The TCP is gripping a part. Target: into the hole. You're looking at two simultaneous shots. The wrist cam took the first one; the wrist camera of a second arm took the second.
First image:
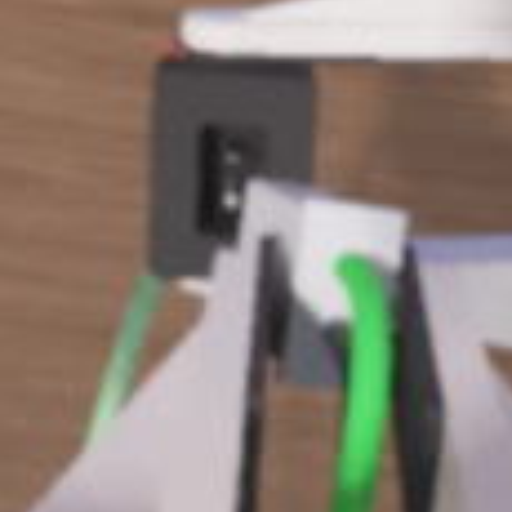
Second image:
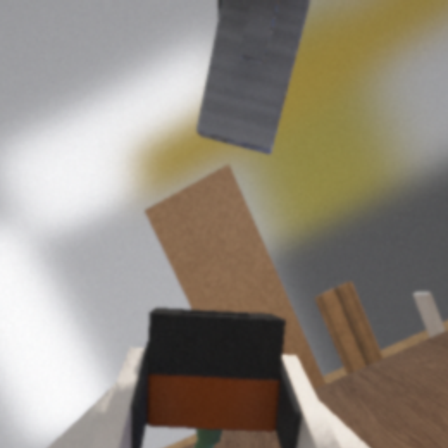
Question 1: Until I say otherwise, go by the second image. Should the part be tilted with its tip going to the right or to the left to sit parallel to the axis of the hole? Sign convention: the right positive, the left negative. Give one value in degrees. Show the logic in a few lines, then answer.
Tip at (234, 143)
20 mm back along its center line: (262, 22)
If it were straight, that would be at (241, 26)
The difference has a component of 19.9 px to the right
At about 5.41 px/mm, that's 19.9 / 5.41 = 3.7 mm
Its rear end leans asin(3.7 / 20) = 11° that way, so its tip points to the left
Answer: 11
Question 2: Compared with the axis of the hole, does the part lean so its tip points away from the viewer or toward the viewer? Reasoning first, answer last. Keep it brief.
If it were straight, the part would be seen about 104° from end-on
It's seen about 95° from end-on
Its rear end leans 104 - 95 = 9° toward the viewer, so its tip points away from the viewer
Answer: Away
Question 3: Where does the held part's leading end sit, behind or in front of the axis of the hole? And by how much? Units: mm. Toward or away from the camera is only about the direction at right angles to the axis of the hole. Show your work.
The second image: tip at (234, 143), hole at (215, 313)
The first image: tip at (277, 252), hole at (231, 182)
Let g be the gap along the axis, d the offset away from the second image's camera, and s the offset to the right in the second image
s ≈ 1.8 mm
In the second image it looks 33.0 mm out along the axis: 1.0 g + 0.06 d = 33.0
In the first image it looks 5.0 mm across the axis (right is positive): -1.0 d + 0.1 s = 5.0
Solving: g = 33.3 mm, d = -4.8 mm
Answer: In front, 4.8 mm
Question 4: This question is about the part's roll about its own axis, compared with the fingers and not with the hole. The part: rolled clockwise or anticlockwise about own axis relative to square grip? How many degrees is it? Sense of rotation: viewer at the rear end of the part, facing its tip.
Clockwise, 5 deg
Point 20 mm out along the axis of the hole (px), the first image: (231, 226)
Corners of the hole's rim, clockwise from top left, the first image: (199, 123), (267, 126), (261, 239), (195, 236)
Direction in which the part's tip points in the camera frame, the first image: [-0.23, -0.24, 0.94]
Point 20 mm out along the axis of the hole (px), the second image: (221, 218)
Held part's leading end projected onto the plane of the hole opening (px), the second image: (223, 315)
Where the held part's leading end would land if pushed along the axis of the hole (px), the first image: (269, 173)
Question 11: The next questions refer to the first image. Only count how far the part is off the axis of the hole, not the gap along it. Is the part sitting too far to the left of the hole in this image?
No
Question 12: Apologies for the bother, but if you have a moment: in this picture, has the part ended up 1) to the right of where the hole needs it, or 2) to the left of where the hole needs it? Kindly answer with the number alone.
1
